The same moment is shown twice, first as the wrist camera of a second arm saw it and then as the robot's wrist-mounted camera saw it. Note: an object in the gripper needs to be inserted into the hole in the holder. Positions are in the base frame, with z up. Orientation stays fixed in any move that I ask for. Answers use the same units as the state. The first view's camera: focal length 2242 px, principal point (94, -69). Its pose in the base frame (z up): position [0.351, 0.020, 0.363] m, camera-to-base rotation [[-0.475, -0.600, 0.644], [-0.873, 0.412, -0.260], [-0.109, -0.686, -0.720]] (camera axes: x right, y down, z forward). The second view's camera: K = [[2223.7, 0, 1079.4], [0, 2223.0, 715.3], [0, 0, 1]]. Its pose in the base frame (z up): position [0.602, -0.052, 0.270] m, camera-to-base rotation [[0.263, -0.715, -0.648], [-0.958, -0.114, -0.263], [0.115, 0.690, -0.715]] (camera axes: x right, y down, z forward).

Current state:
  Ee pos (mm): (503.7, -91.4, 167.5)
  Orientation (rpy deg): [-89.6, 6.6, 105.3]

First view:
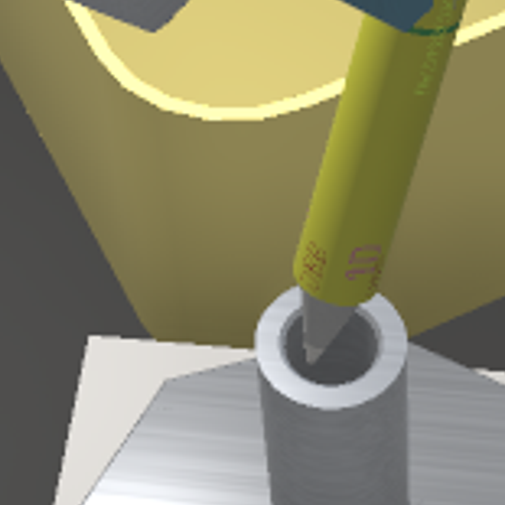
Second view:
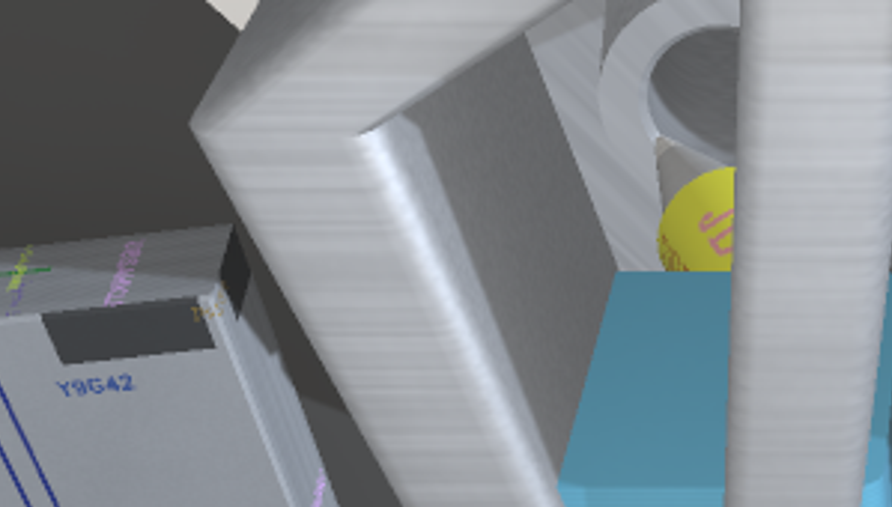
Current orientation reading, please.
[-89.6, 6.6, 105.3]

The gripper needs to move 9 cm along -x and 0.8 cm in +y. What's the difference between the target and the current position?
(-90.0, 8.0, 0.0)

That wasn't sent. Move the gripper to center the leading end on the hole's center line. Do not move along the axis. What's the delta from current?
(2.9, -5.0, 0.0)
